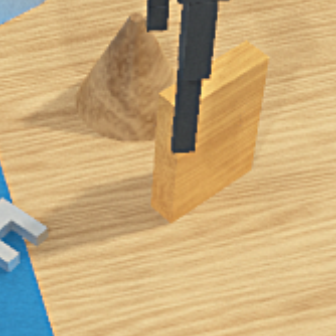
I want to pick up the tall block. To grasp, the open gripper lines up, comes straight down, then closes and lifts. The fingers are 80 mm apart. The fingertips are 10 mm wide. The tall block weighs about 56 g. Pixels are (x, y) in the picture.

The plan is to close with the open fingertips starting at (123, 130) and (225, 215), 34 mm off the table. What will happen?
It's held firmly, and lifts cleanly.
